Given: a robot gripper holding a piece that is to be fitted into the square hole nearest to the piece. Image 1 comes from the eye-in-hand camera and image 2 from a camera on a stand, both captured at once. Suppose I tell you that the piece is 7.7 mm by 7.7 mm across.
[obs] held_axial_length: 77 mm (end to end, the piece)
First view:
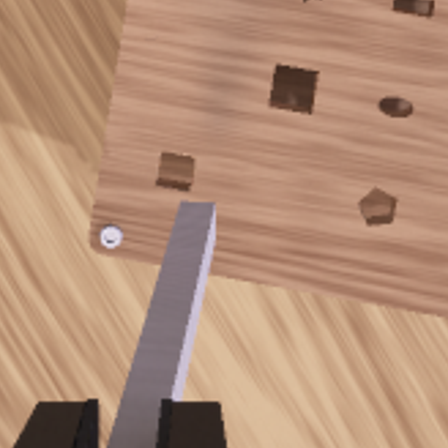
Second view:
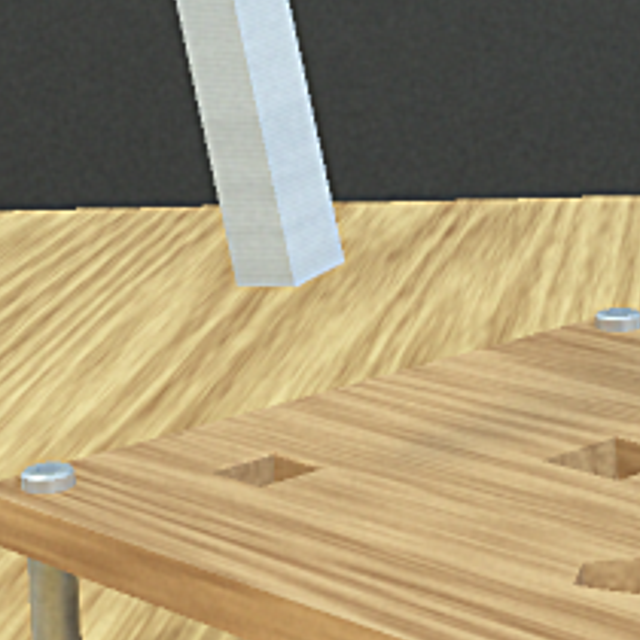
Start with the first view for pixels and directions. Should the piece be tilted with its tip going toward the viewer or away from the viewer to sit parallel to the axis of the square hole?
away
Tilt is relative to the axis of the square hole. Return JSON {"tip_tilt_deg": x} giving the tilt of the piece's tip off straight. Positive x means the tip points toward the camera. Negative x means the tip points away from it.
{"tip_tilt_deg": 8}
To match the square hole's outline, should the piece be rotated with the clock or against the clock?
with
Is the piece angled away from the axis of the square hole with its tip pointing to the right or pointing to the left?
right
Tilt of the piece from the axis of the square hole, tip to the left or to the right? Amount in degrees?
right, 4 deg
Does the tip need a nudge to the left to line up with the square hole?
yes
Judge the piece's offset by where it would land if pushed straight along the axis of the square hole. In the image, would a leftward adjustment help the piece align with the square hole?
Yes
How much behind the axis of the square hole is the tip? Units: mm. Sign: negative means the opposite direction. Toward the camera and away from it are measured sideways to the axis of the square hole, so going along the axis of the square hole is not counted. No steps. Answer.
1.0
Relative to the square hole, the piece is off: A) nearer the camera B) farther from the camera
B
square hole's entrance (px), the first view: (175, 171)
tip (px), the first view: (198, 218)
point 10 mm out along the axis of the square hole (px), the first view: (171, 188)
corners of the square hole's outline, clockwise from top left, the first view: (161, 151), (195, 157), (189, 191), (155, 185)
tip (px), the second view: (290, 274)
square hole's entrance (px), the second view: (267, 468)
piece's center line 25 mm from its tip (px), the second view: (237, 26)
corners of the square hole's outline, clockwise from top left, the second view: (208, 470), (273, 451), (325, 466), (260, 486)
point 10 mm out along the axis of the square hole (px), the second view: (261, 367)
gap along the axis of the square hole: 20.4 mm
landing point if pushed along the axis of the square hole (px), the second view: (303, 483)
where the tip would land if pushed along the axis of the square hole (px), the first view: (202, 180)
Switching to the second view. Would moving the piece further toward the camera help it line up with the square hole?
No
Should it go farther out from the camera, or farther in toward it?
Farther out from the camera, 6.0 mm.
